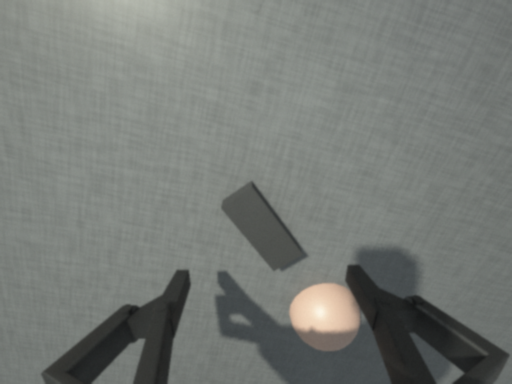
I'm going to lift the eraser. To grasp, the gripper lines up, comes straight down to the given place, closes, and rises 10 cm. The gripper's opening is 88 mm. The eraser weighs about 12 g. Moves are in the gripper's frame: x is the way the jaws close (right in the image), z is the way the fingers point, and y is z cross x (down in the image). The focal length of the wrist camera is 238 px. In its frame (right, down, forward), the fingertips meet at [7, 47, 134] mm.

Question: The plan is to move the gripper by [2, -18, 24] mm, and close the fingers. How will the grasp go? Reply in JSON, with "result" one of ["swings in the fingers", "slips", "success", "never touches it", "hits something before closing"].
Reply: {"result": "success"}

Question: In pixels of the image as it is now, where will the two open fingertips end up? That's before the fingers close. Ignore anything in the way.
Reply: [199, 227] and [338, 223]

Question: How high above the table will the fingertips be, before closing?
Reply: 6 mm

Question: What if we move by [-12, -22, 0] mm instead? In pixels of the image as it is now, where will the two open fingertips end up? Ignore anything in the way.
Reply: [163, 243] and [329, 239]

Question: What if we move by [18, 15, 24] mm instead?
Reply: [227, 269] and [355, 266]

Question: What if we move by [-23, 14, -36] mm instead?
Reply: [120, 361] and [321, 353]

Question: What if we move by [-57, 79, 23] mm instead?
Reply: [132, 343] and [248, 339]

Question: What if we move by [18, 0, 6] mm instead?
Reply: [223, 270] and [372, 265]

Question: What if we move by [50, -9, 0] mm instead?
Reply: [279, 261] and [435, 257]
